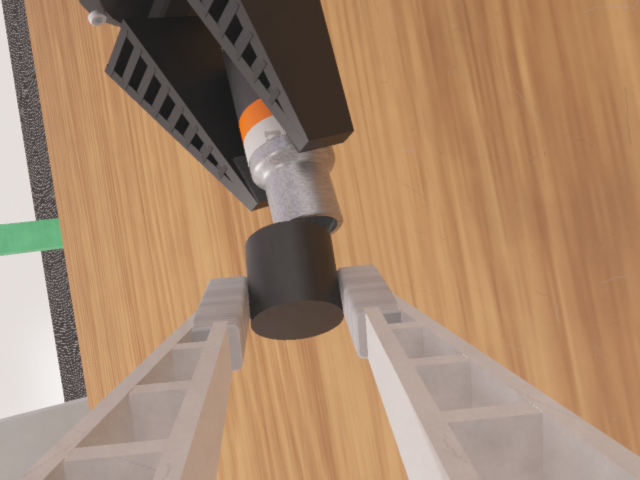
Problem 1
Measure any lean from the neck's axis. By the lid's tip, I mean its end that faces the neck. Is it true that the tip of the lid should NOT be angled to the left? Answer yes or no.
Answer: no
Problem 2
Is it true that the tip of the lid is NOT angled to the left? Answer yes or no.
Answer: yes
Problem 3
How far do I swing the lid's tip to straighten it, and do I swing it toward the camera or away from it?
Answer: 7.2°, toward the camera
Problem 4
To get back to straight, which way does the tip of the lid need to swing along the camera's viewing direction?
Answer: Toward the camera
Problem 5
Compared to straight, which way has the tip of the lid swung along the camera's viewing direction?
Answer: Away from the camera
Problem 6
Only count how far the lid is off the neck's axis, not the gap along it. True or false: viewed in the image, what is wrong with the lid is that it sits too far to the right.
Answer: False
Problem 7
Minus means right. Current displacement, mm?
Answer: 6.0 mm
